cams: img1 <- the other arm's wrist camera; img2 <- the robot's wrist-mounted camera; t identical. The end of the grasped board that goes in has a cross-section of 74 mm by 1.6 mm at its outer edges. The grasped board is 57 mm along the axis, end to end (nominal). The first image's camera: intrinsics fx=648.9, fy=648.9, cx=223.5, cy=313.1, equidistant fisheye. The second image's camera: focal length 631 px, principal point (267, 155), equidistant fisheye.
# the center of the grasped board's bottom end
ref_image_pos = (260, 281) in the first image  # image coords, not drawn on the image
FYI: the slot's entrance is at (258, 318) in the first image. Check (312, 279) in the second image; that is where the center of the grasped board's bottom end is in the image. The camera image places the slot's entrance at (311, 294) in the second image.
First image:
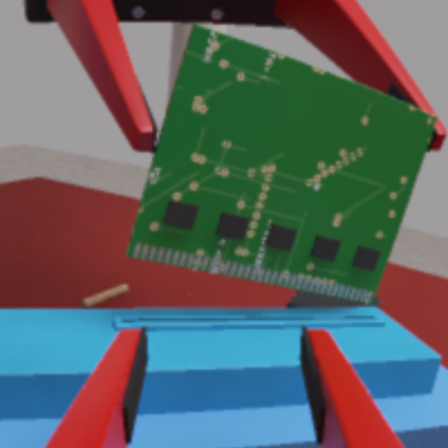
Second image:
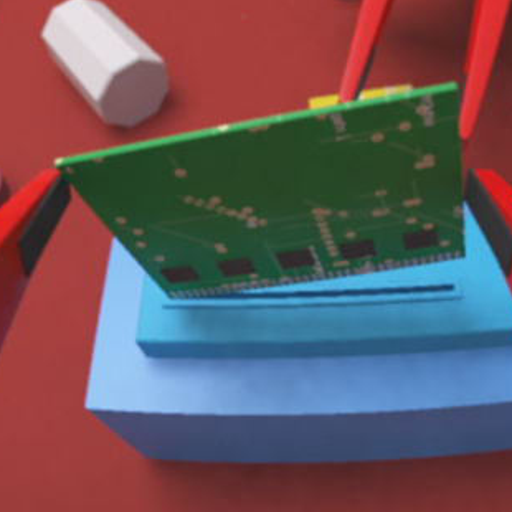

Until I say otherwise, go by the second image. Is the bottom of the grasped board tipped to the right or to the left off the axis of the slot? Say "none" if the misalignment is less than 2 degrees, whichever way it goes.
right
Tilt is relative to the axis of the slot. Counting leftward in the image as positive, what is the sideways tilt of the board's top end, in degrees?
10.3°
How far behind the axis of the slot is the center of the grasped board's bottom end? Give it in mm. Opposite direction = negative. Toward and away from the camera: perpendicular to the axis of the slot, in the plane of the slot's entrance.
-1.2
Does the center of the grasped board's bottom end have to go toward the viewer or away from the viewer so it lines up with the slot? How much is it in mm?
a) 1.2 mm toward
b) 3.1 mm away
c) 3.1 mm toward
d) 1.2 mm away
d
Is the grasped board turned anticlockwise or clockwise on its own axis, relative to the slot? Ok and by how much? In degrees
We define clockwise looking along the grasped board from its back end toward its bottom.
anticlockwise, 1.4 degrees
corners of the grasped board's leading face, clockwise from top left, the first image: (131, 256), (364, 302), (367, 304), (133, 258)
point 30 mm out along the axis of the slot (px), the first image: (275, 209)
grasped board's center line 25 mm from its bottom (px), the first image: (290, 191)
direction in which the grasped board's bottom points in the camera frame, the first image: [-0.29, 0.91, 0.29]
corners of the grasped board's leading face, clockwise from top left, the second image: (176, 293), (458, 253), (459, 259), (176, 299)
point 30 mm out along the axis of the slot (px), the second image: (306, 231)
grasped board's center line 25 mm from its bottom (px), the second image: (286, 225)
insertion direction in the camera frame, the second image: [0.10, 0.64, 0.77]
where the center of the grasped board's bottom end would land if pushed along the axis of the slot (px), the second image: (313, 298)
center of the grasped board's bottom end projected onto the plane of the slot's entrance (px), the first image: (255, 317)
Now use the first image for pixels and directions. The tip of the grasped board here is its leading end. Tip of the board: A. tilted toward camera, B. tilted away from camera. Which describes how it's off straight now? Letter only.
A
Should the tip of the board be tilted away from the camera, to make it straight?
Yes
